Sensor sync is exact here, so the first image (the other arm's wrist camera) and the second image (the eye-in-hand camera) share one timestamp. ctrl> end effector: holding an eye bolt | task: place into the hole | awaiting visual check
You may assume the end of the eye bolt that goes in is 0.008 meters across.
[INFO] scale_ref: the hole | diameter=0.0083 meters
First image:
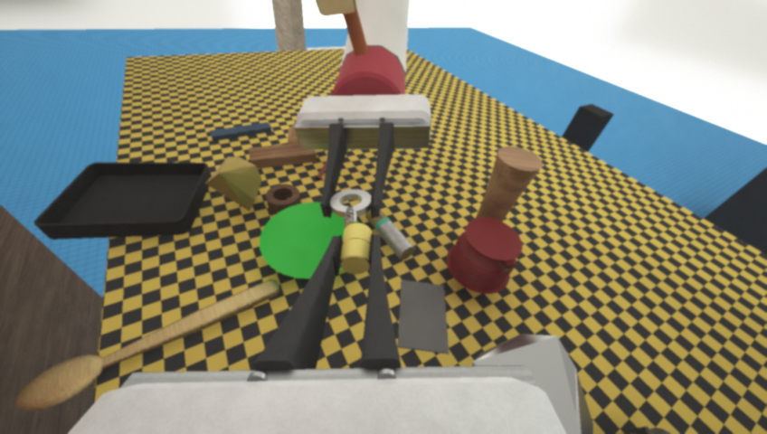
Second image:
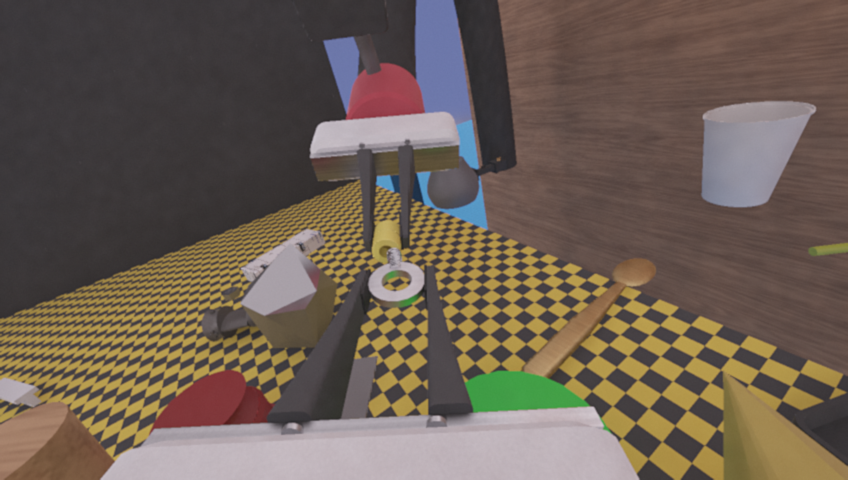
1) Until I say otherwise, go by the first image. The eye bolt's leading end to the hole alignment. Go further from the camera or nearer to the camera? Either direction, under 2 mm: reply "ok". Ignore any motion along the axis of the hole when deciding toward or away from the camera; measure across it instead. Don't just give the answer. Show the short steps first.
The first image: tip at (350, 225), hole at (358, 232)
The second image: tip at (394, 253), hole at (386, 251)
Let g be the gap along the axis, d the offset away from the first image's camera, and s the offset to the right in the first image
s ≈ -4.7 mm
In the first image it looks 3.8 mm out along the axis: 0.72 g - 0.69 d - 0.01 s = 3.8
In the second image it looks 0.6 mm out along the axis: 0.52 g + 0.79 d + 0.31 s = 0.6
Solving: g = 4.7 mm, d = -0.5 mm
=> ok
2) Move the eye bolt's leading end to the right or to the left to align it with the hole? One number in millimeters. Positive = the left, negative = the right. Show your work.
Tip at (350, 225), hole at (358, 232)
Gap along the axis ≈ 4.8 mm
Pushed straight in, it lands at (349, 231)
Its miss has a component of 8.2 px to the left
Scale that way ≈ 1.73 px/mm
Offset = 8.2 / 1.73 = 4.7 mm
=> -4.7
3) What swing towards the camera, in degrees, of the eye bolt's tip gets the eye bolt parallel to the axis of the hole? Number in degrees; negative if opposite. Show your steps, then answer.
Tip at (350, 225)
30 mm back along its center line: (351, 198)
If it were straight, that would be at (354, 193)
The difference has a component of 4.2 px further from the camera
At about 1.16 px/mm, that's 4.2 / 1.16 = 3.6 mm
Its back end leans asin(3.6 / 30) = 7° that way, so its tip points nearer to the camera
=> -7
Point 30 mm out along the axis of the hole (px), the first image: (360, 199)
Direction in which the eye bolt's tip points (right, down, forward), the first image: [0.07, 0.59, -0.80]
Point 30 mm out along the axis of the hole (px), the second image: (383, 284)
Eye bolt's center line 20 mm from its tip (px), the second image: (396, 278)
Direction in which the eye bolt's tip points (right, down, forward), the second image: [-0.14, -0.58, 0.81]
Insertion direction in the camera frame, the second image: [-0.06, -0.49, 0.87]
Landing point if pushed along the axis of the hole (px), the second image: (394, 249)
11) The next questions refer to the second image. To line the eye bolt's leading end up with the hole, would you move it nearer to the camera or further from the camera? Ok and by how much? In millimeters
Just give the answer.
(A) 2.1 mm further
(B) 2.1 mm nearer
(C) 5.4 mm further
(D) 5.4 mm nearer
A
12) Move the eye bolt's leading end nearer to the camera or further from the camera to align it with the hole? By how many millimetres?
2.1 mm further
